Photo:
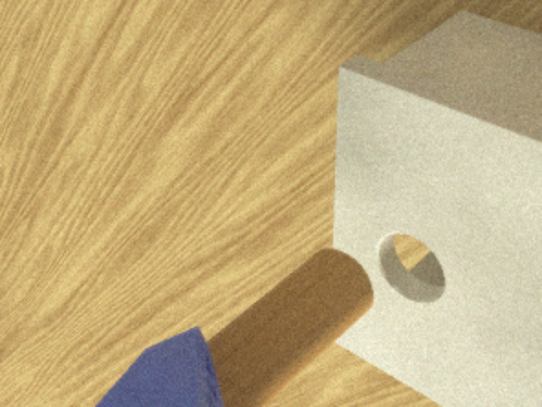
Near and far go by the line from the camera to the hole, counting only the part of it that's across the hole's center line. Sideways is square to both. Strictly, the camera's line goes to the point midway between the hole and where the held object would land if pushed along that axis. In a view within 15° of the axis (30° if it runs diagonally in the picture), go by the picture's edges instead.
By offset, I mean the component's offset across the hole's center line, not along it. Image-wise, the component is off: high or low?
High

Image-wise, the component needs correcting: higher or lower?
Lower

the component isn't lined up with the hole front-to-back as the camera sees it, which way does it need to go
forward, toward the camera

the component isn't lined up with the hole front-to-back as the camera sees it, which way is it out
back, away from the camera

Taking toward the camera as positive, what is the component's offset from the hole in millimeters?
-1.9 mm
